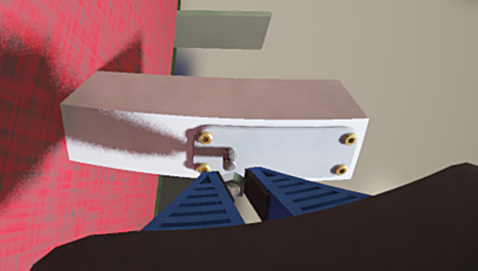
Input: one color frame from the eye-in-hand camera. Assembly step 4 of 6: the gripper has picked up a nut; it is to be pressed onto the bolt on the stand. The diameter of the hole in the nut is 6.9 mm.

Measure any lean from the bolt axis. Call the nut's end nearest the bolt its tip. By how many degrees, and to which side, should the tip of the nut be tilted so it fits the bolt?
6° to the left
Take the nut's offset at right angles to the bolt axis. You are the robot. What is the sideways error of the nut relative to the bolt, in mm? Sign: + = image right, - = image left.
+2 mm
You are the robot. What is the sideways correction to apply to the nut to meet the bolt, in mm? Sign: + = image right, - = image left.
-2 mm
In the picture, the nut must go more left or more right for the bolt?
More left
